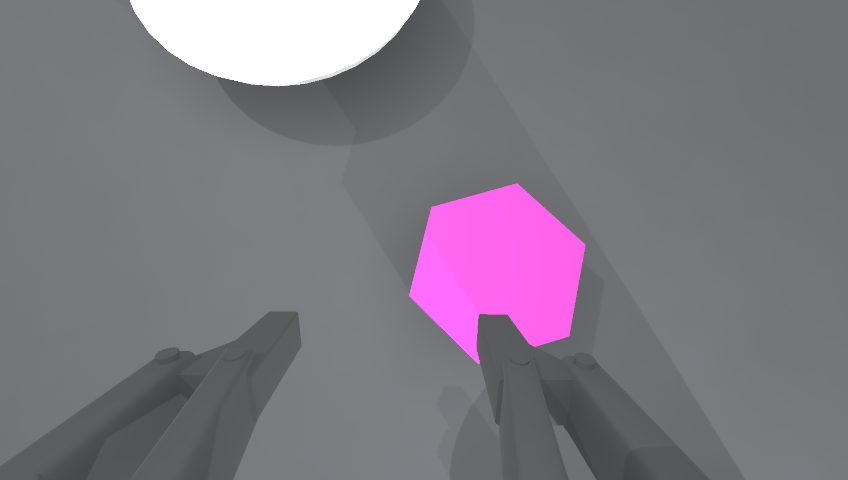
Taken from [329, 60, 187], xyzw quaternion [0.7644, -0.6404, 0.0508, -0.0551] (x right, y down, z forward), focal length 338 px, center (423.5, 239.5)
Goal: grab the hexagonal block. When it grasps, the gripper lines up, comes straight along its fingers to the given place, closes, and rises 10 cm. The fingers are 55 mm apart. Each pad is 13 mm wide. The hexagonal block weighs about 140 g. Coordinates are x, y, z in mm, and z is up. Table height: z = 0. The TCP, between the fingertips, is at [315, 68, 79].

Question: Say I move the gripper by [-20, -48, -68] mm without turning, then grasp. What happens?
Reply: The fingers miss it, and close on air.

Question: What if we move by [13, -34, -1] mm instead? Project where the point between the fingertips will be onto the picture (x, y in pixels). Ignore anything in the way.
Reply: [501, 308]

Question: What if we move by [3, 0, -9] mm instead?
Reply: [393, 318]

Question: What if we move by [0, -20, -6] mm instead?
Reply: [451, 340]

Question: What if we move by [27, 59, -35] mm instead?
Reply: [272, 231]

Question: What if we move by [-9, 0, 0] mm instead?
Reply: [382, 362]

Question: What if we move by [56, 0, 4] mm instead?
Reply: [420, 158]

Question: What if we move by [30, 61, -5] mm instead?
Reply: [231, 208]

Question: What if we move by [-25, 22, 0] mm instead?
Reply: [300, 402]
